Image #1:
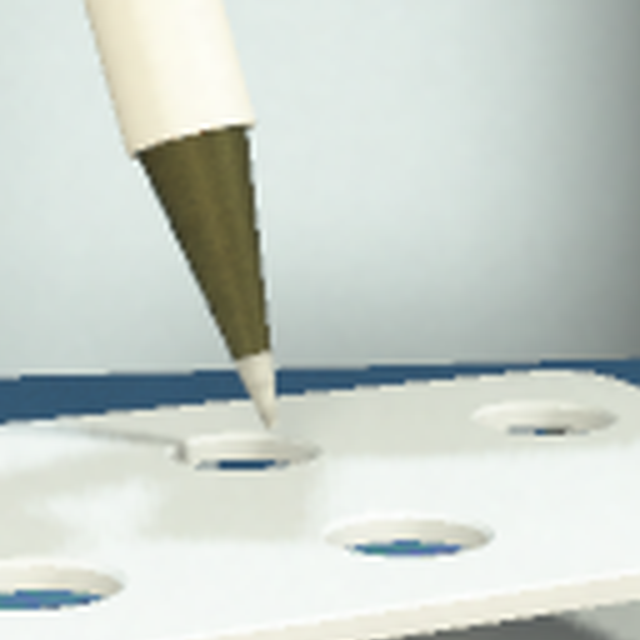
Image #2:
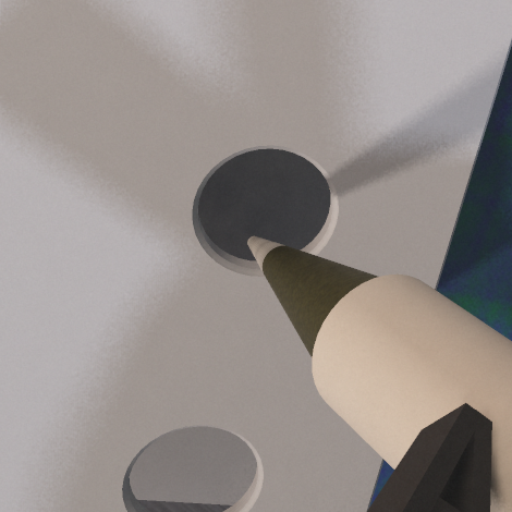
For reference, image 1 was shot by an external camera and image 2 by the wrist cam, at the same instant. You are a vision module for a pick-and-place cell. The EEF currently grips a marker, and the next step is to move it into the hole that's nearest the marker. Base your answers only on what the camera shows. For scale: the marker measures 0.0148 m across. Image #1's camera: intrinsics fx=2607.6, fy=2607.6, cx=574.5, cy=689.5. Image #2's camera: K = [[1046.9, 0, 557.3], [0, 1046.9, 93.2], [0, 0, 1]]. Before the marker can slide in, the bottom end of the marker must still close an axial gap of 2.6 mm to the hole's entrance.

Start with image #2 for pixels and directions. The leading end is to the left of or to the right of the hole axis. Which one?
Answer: Left
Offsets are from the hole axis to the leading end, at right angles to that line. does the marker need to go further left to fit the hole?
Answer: no
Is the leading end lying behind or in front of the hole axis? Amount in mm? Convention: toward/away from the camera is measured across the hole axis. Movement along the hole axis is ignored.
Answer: 2.5 mm behind
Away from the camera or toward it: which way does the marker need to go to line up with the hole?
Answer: toward
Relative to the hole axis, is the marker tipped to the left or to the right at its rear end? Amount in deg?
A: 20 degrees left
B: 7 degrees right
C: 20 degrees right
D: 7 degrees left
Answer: C
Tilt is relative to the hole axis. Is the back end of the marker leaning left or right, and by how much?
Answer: Right, 20°
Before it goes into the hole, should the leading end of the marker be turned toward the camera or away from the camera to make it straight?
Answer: toward
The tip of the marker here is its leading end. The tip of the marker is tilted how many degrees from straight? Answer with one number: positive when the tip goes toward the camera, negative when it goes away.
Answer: -2°
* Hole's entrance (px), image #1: [243, 450]
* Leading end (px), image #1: [272, 427]
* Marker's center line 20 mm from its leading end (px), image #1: [223, 254]
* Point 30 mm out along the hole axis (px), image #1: [238, 183]
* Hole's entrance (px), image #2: [267, 212]
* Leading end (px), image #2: [253, 241]
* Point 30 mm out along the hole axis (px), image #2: [285, 330]
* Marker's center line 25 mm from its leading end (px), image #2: [345, 316]
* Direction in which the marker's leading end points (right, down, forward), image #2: [-0.61, -0.21, 0.77]
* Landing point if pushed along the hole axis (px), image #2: [252, 233]
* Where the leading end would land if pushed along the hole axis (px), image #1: [272, 450]
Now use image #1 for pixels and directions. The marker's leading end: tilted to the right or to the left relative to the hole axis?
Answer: Right
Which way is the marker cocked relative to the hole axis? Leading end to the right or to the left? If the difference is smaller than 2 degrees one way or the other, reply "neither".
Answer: Right
